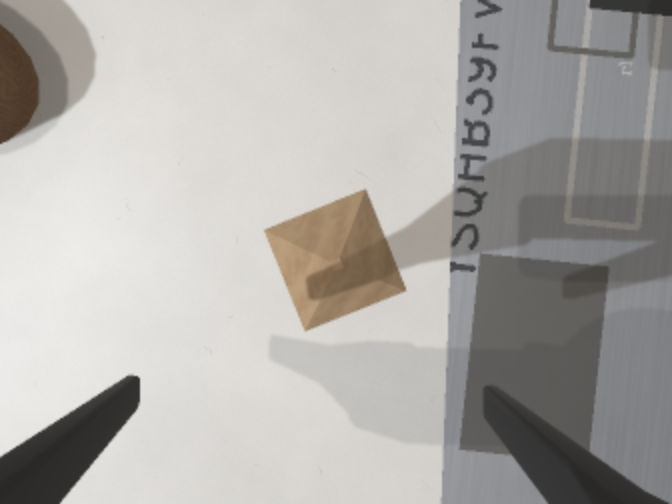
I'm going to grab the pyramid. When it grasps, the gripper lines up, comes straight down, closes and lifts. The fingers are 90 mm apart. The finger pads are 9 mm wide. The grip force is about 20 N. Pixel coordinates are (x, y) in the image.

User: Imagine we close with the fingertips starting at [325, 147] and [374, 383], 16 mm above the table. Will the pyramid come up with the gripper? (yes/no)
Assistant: no
